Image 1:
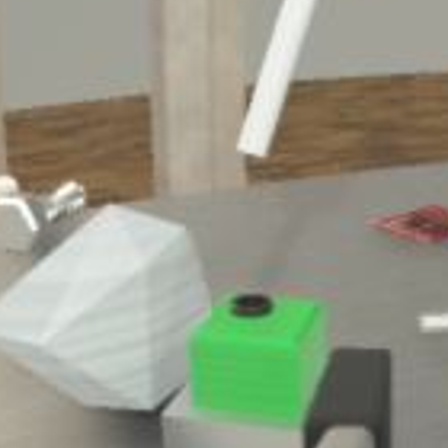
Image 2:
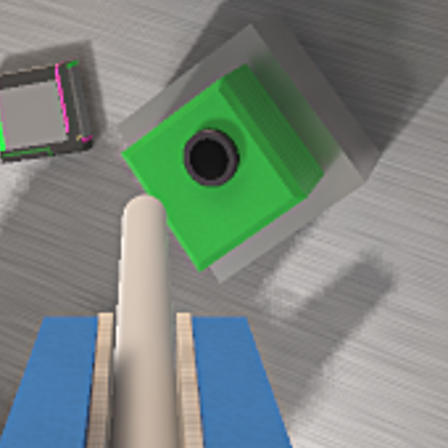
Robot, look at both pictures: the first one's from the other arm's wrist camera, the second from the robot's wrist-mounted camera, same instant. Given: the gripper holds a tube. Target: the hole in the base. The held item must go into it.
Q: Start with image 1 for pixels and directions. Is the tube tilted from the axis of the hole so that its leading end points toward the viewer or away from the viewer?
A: Toward
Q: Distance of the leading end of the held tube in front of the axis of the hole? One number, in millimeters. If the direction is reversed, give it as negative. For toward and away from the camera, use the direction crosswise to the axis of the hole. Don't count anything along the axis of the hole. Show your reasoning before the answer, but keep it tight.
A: Image 1: leading end at (251, 152), hole at (251, 301)
Image 2: leading end at (145, 217), hole at (208, 159)
Let g be the gap along the axis, d the offset away from image 1's camera, and s the offset to the right in image 1
s ≈ 0.7 mm
In image 1 it looks 35.4 mm out along the axis: 0.93 g + 0.38 d = 35.4
In image 2 it looks 13.7 mm out along the axis: 0.37 g - 0.9 d - 0.23 s = 13.7
Solving: g = 38.0 mm, d = 0.2 mm
Answer: -0.2
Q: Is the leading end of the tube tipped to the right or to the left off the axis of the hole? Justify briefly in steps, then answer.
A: Leading end at (251, 152)
30 mm back along its center line: (290, 32)
If it were straight, that would be at (251, 27)
The difference has a component of 39.2 px to the right
At about 4.3 px/mm, that's 39.2 / 4.3 = 9.1 mm
Its rear end leans asin(9.1 / 30) = 18° that way, so its leading end points to the left
Answer: Left
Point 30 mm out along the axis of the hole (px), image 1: (248, 185)
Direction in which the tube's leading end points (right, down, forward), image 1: [-0.31, 0.92, 0.23]
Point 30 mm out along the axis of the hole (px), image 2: (158, 200)
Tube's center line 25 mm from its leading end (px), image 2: (145, 279)
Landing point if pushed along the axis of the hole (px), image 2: (211, 161)
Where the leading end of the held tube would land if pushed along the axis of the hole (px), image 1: (253, 301)
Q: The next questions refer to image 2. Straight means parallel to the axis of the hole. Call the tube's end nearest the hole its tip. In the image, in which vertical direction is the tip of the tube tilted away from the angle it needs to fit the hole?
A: Up
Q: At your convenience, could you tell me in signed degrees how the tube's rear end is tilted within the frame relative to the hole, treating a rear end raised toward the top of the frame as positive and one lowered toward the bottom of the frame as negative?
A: -2°
